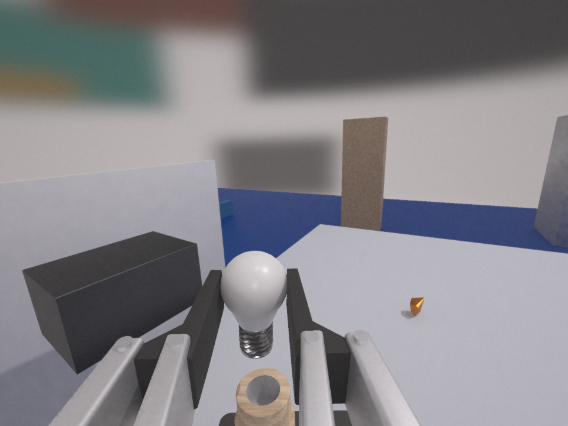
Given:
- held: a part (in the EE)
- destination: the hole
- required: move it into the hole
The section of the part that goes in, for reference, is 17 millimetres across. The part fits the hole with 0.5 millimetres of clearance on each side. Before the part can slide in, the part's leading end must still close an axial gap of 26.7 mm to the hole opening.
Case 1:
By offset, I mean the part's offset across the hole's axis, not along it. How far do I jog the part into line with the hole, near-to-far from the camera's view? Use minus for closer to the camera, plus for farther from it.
-1 mm
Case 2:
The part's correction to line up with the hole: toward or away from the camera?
Toward
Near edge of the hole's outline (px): [264, 405]
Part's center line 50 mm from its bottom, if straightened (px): [250, 254]
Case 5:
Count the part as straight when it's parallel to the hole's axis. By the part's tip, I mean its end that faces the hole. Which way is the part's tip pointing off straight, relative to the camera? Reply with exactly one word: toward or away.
away
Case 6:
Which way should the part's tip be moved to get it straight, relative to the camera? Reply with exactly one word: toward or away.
toward
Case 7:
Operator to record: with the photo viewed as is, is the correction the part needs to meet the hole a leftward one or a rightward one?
Rightward
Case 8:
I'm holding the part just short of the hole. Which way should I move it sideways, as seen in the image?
Right.
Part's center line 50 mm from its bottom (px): [253, 257]
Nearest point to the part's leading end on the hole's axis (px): [260, 347]
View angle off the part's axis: 45.2°
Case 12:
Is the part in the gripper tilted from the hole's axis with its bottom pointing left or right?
Left
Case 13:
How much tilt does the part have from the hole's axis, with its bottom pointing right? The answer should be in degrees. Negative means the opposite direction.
-1.8
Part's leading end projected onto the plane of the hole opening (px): [259, 388]
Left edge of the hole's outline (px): [246, 392]
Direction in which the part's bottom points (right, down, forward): [-0.01, 0.95, 0.32]
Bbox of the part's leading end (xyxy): [241, 334, 271, 358]
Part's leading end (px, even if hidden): [256, 346]
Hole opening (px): [263, 389]
